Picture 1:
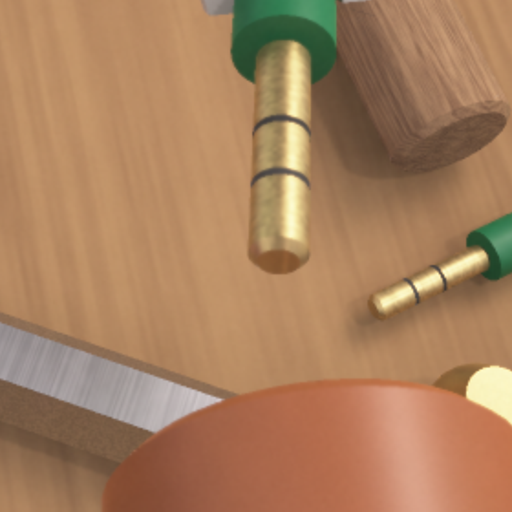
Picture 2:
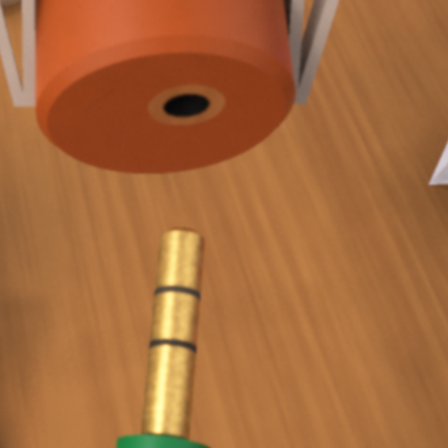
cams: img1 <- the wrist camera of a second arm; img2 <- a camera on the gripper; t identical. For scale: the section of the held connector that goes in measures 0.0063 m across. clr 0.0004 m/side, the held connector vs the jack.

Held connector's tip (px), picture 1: [278, 262]
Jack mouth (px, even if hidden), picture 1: [284, 457]
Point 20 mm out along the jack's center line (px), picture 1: [258, 278]
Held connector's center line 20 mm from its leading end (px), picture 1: [281, 117]
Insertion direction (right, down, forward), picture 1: [0.08, 0.79, -0.61]
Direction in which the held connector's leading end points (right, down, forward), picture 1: [-0.08, 0.78, -0.62]
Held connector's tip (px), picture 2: [182, 233]
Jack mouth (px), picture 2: [186, 105]
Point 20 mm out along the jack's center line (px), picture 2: [196, 227]
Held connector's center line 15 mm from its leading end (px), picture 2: [173, 335]
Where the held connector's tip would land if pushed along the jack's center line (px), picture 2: [172, 103]
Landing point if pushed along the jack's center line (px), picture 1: [309, 451]
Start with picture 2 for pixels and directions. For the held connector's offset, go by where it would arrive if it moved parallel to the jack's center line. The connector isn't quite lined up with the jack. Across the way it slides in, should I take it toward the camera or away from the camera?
away
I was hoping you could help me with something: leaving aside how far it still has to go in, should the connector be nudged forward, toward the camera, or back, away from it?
back
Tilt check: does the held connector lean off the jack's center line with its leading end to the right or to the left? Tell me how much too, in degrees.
Right, 9°
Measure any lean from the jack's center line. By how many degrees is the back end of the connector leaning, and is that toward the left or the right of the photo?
9°, toward the left.
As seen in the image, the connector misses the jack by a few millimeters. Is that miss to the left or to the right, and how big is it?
To the left, 2 mm
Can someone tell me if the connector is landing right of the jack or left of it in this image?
It's landing left of it.
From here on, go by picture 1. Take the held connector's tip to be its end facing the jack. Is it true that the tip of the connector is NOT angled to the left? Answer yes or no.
no
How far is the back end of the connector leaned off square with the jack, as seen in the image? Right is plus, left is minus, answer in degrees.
9°
